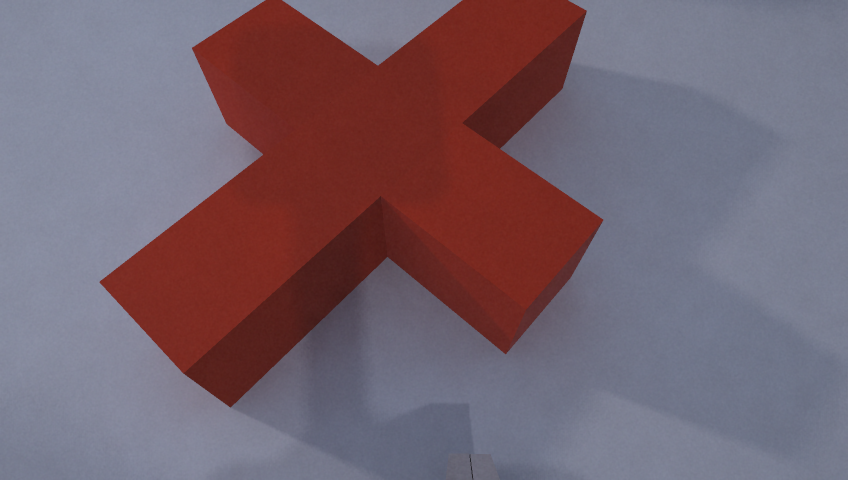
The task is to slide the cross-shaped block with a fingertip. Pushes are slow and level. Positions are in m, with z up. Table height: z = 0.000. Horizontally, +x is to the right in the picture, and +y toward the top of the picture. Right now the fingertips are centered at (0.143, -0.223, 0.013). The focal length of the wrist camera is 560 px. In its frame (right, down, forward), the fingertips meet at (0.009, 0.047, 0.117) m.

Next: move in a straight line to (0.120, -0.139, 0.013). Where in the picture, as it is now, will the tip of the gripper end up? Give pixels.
(374, 147)

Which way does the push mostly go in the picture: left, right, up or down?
up

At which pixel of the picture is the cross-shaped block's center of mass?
(382, 163)

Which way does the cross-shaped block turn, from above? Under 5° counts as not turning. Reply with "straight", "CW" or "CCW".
straight

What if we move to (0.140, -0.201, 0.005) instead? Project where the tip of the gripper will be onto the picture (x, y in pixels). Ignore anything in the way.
(450, 375)

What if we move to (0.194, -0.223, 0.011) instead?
(707, 467)
